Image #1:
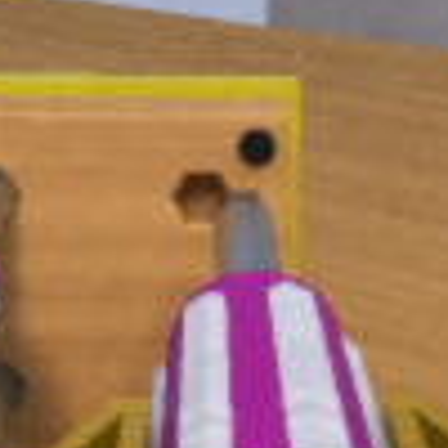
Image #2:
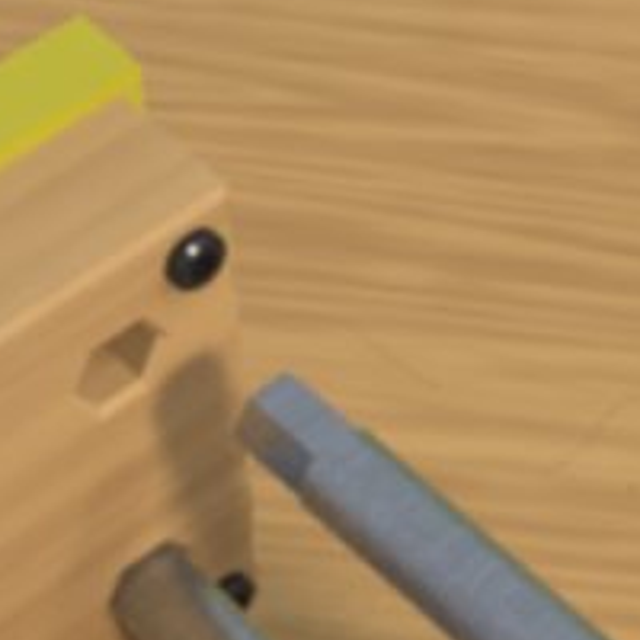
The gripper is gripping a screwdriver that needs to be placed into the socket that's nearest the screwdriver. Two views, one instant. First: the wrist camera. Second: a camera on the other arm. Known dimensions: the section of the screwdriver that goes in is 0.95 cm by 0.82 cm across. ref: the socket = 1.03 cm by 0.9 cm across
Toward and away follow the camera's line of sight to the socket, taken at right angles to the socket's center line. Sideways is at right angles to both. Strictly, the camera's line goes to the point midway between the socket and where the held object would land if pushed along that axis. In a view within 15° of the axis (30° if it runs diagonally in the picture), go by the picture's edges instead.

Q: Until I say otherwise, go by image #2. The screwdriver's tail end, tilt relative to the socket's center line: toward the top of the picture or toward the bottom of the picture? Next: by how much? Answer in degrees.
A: Up, 1°

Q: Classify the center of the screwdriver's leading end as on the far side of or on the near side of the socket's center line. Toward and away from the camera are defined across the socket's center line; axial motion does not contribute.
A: Far side

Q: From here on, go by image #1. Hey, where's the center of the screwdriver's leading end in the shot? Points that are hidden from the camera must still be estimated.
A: (241, 213)

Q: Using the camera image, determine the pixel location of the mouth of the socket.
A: (201, 201)

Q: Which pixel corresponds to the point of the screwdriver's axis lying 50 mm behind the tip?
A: (252, 315)

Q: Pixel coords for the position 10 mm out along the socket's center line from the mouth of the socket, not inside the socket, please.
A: (200, 215)

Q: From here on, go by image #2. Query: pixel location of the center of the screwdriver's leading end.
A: (267, 408)

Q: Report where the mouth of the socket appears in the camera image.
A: (121, 369)

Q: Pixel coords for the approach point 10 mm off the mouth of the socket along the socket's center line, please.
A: (186, 429)

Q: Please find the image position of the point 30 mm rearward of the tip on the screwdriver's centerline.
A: (484, 599)

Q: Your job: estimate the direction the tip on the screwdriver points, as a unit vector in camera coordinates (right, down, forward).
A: [-0.69, -0.54, 0.49]

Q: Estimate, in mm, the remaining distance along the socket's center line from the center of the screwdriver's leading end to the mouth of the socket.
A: 14 mm

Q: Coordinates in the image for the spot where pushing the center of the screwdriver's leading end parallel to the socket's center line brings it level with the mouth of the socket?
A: (173, 324)

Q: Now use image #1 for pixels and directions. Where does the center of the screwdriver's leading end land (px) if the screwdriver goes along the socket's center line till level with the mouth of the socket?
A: (240, 192)

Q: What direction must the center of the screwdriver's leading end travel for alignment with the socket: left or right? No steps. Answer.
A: Left

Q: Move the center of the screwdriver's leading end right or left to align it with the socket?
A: Left
